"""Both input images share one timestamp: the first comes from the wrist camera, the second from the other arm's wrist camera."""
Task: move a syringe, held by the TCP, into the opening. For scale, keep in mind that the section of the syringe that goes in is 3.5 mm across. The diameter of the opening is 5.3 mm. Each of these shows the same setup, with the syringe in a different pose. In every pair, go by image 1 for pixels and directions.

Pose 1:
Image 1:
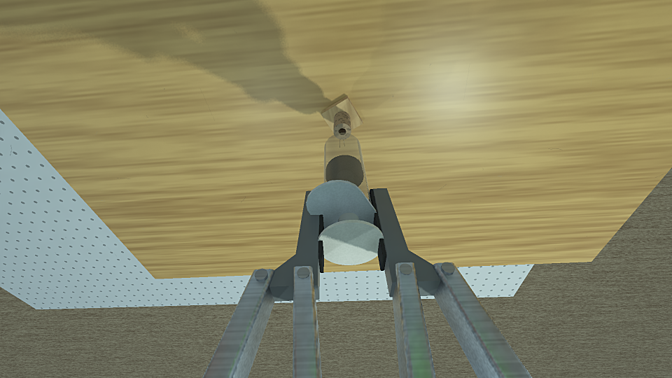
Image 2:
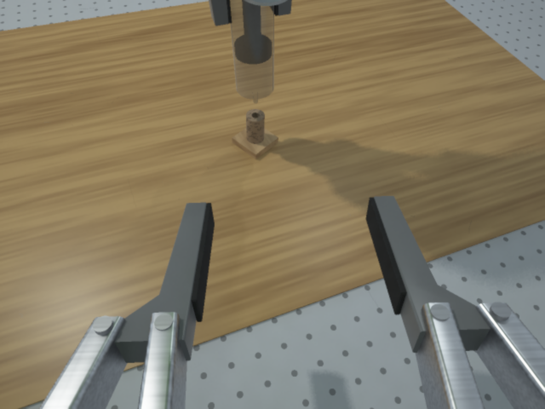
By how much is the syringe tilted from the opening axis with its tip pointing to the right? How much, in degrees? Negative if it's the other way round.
-2
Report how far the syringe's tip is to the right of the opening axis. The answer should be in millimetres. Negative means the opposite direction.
-0.6
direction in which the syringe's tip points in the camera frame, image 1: [-0.02, -0.65, 0.76]

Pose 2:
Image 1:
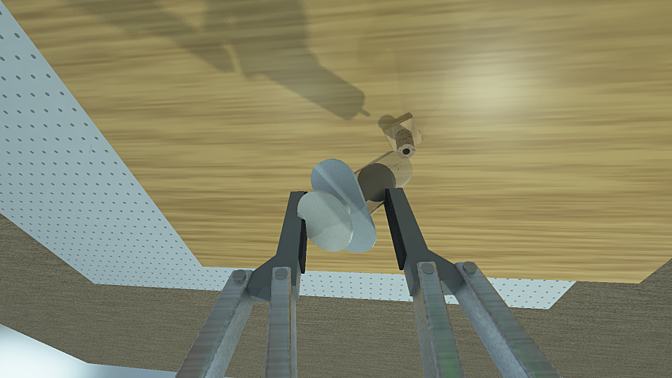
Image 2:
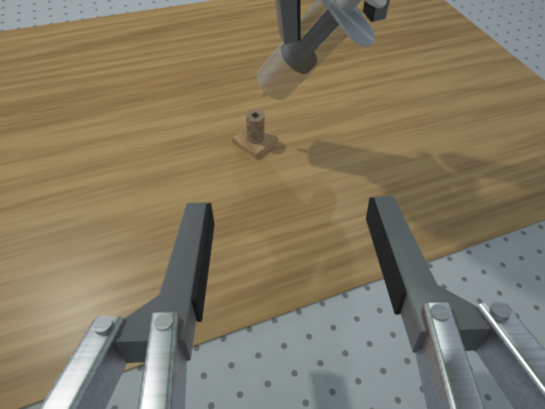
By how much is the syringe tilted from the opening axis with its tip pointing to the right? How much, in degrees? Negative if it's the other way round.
23
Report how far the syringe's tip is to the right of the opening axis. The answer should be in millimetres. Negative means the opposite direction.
-4.5
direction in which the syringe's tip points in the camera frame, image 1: [0.56, -0.36, 0.75]

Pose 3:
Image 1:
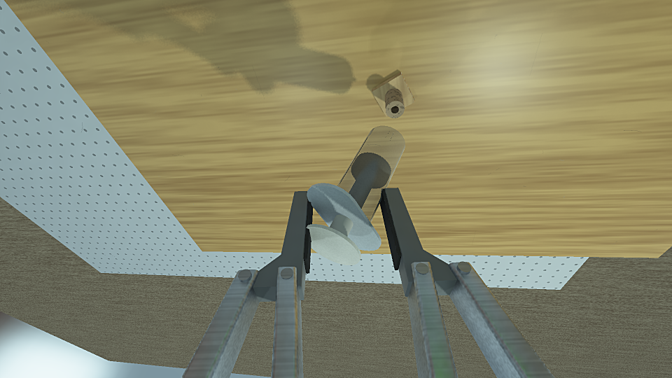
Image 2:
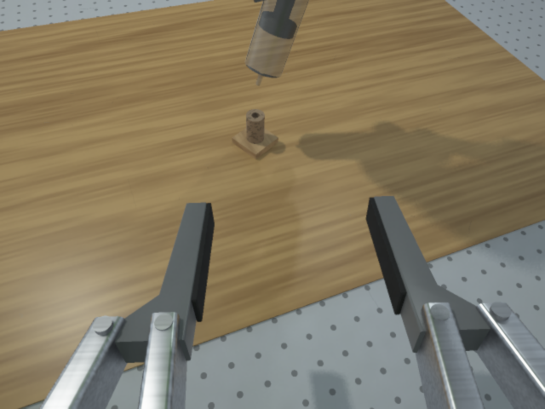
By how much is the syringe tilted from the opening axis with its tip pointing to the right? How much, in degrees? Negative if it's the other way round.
20
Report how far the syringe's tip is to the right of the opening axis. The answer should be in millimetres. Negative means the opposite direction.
-3.3
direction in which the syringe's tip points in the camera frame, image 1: [0.43, -0.71, 0.56]
